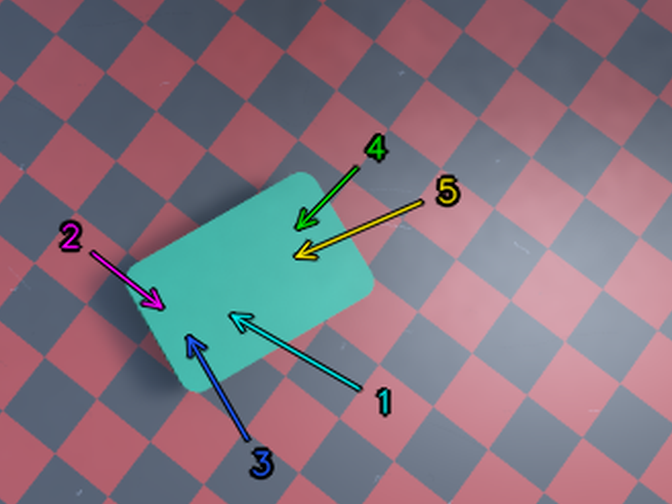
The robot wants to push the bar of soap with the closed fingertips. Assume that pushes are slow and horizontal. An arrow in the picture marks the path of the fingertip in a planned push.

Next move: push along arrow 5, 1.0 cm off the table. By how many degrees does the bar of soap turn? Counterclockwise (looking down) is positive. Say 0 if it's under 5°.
0
